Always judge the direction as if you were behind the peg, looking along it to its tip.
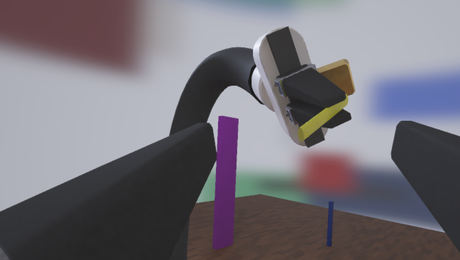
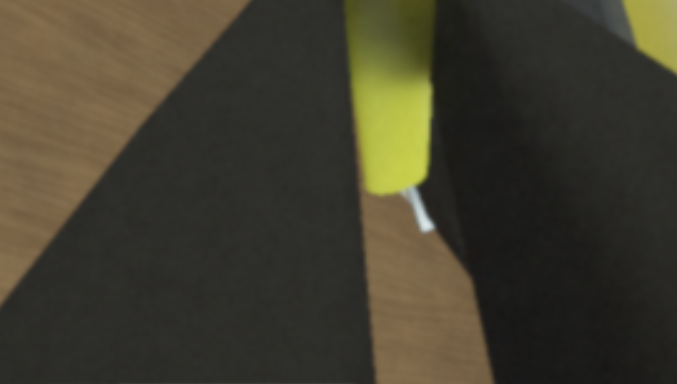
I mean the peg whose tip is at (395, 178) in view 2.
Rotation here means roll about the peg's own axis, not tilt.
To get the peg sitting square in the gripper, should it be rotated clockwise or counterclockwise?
clockwise
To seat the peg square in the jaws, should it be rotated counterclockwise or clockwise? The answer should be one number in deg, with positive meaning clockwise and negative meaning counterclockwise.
+15
